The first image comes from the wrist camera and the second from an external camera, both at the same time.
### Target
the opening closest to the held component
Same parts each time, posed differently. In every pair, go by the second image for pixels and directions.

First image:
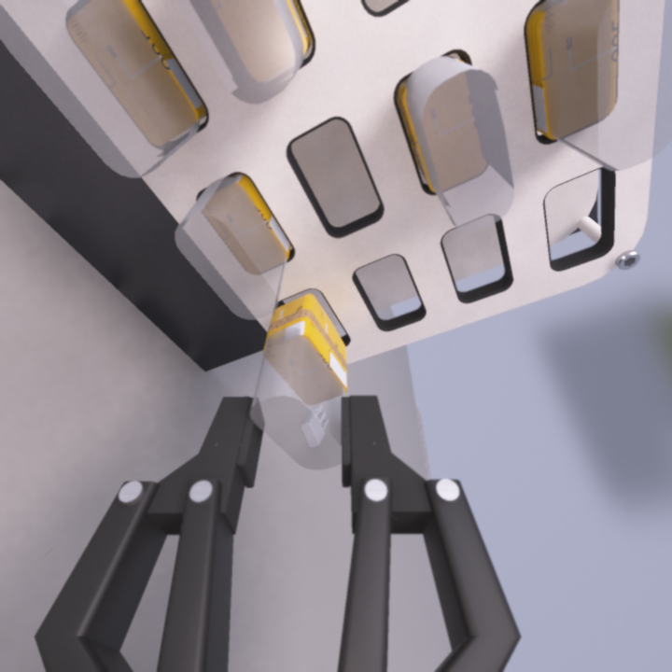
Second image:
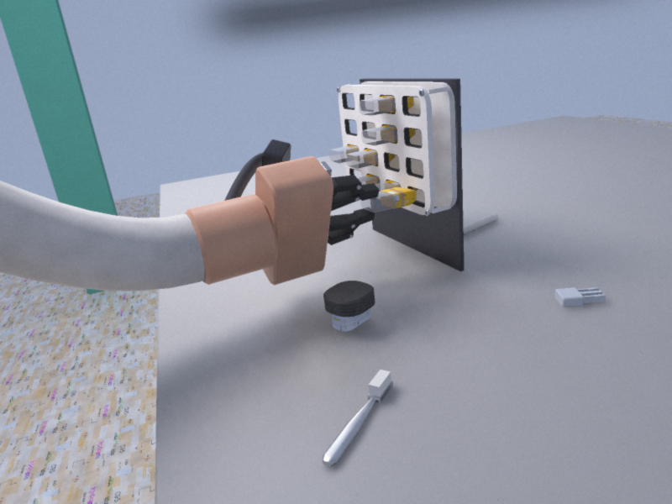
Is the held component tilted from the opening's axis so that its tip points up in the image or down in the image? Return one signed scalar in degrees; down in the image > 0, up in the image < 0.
2
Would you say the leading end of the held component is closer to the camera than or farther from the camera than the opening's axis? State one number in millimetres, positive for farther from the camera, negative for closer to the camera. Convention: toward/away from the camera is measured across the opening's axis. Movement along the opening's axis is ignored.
4.8
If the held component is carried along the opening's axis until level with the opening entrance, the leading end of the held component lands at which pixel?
(412, 193)
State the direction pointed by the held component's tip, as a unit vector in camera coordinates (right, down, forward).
[0.91, -0.22, 0.36]
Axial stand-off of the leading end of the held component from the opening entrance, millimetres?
1.1 mm

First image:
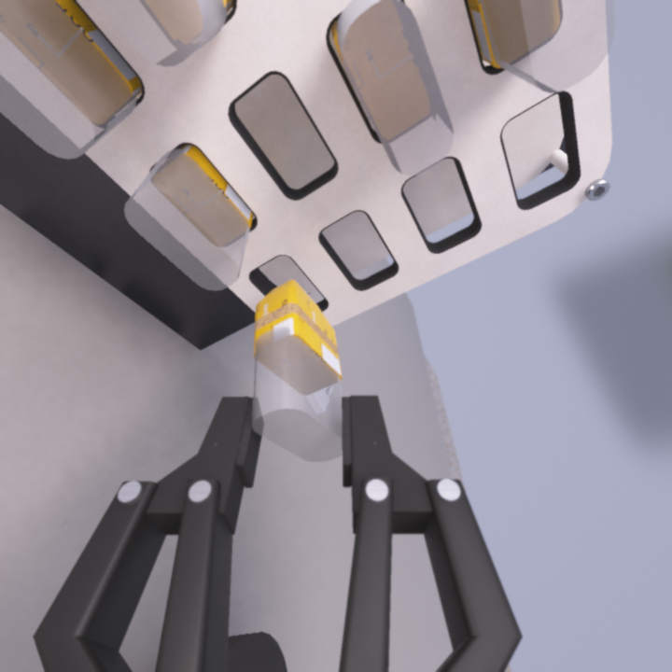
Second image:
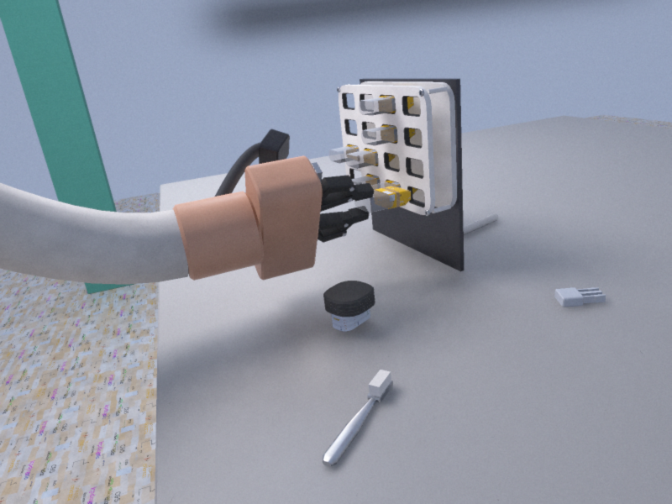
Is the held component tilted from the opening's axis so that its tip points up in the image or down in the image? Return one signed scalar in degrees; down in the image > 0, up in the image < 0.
2
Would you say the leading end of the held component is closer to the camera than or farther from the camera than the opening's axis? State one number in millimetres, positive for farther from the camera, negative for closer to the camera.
0.9
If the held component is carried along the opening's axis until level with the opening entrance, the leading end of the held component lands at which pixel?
(414, 191)
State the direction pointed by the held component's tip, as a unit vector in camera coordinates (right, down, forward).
[0.86, -0.23, 0.45]
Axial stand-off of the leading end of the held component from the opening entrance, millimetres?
11.5 mm
